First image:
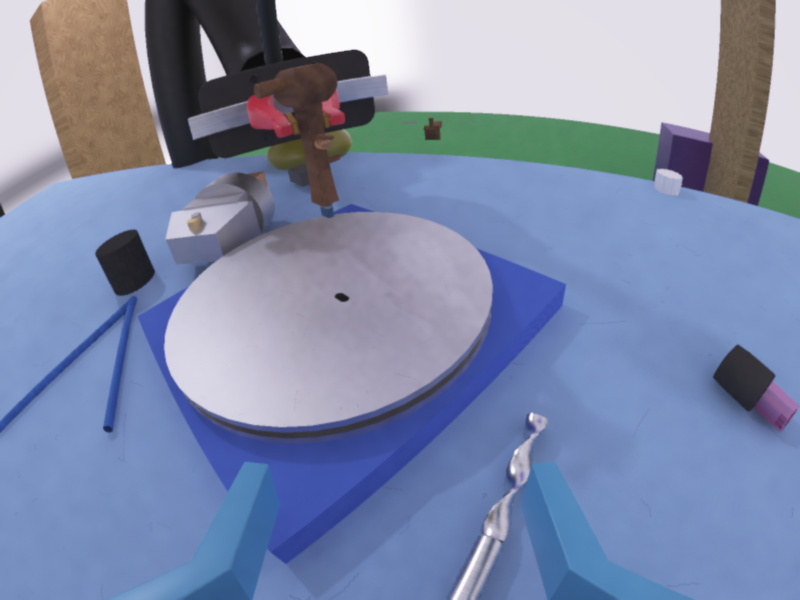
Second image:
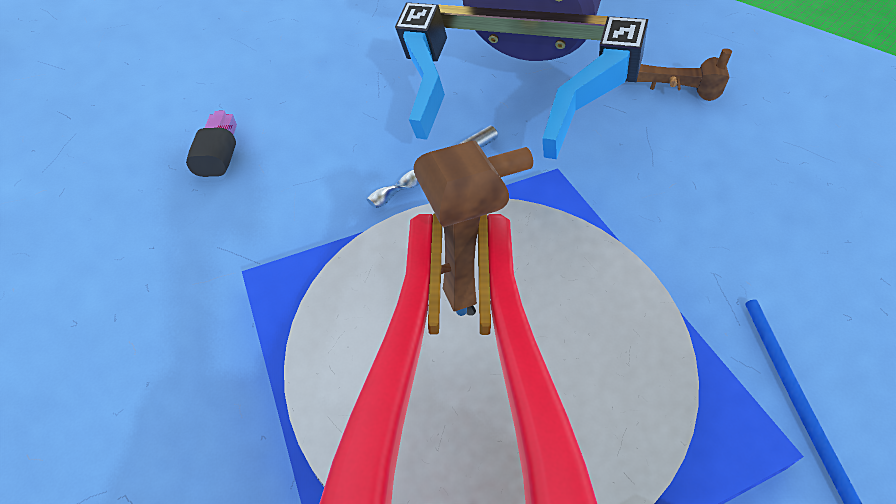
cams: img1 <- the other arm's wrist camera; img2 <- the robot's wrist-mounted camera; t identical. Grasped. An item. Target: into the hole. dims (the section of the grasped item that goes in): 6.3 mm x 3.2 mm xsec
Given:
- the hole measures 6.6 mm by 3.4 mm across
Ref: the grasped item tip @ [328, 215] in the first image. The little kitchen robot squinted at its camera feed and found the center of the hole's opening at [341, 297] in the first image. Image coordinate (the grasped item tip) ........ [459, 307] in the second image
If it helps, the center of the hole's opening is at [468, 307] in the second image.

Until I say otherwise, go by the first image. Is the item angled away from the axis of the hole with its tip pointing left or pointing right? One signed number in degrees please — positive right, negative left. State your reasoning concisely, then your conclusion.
Tip at [328, 215]
50 mm back along its center line: [303, 81]
If it were straight, that would be at [303, 81]
The difference has a component of 0.0 px left
At about 3.06 px/mm, that's 0.0 / 3.06 = 0.0 mm
Its top leans asin(0.0 / 50) = 0° that way
Answer: 0
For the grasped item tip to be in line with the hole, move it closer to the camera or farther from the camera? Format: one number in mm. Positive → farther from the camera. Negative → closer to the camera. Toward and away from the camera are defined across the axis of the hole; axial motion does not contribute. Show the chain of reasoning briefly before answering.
The first image: tip at [328, 215], hole at [341, 297]
The second image: tip at [459, 307], hole at [468, 307]
Let g be the gap along the axis, d the offset away from the first image's camera, and s the offset to the right in the first image
s ≈ 1.5 mm
In the first image it looks 30.9 mm out along the axis: 0.82 g + 0.58 d = 30.9
In the second image it looks 0.0 mm out along the axis: 0.56 g - 0.83 d + 0.05 s = 0.0
Solving: g = 25.5 mm, d = 17.3 mm
Answer: -17.3
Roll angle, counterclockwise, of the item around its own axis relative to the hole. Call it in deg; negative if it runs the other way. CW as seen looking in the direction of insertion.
-2
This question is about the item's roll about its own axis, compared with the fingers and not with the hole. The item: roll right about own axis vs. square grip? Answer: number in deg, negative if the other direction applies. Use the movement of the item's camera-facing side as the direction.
23
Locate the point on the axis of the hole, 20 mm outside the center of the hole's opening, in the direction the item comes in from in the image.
[331, 250]
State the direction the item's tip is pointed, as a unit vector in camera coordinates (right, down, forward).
[0.10, 0.79, 0.60]
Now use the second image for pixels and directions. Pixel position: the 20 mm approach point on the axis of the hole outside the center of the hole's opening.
[469, 272]
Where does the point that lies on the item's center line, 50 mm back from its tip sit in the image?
[460, 178]
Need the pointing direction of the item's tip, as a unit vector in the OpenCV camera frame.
[0.01, 0.64, 0.77]
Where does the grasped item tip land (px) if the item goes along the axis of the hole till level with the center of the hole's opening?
[459, 351]
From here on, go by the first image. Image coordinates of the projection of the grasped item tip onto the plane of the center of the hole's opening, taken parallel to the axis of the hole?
[340, 272]
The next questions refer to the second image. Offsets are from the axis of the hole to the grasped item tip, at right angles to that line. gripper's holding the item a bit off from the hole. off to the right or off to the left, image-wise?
to the left
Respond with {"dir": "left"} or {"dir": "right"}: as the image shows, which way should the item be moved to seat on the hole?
{"dir": "right"}
